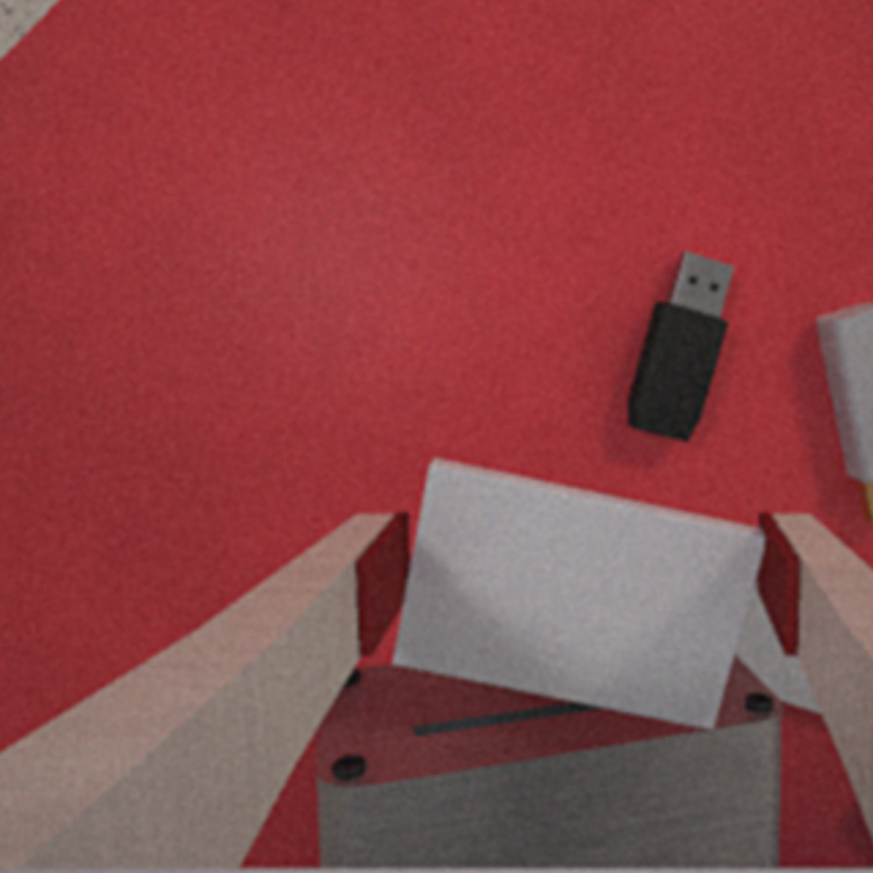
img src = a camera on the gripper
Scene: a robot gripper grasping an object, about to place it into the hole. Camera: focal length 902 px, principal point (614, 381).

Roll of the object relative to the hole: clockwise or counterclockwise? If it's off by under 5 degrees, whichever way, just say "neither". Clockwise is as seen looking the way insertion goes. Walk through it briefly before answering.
Across its leading end, its midline runs from (395, 658) to (711, 724)
Matched to the hole, that would run from (390, 686) to (700, 696)
So it's rolled about 17° clockwise
Answer: clockwise
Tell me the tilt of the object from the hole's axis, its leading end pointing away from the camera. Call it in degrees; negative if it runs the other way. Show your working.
If it were straight, the object would be seen about 63° from end-on
It's seen about 58° from end-on
Its back end leans 63 - 58 = 5° closer to the camera, so its leading end points farther from the camera
Answer: 5
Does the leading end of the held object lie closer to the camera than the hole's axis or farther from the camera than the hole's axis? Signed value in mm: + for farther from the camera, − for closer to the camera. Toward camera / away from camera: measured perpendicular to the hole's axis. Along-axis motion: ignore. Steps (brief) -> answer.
Leading end at (554, 691), hole at (566, 708)
Gap along the axis ≈ 10.1 mm
Pushed straight in, it lands at (555, 744)
Its miss has a component of 35.4 px closer to the camera
Scale that way ≈ 2.74 px/mm
Offset = 35.4 / 2.74 = 12.9 mm
Answer: -12.9
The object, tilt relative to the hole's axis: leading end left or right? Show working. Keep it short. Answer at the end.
Leading end at (554, 691)
30 mm back along its center line: (590, 538)
If it were straight, that would be at (552, 528)
The difference has a component of 37.1 px right
At about 5.8 px/mm, that's 37.1 / 5.8 = 6.4 mm
Its back end leans asin(6.4 / 30) = 12° that way, so its leading end points left
Answer: left
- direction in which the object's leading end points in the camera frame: [-0.22, 0.95, 0.22]
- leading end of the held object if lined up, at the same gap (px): (565, 659)
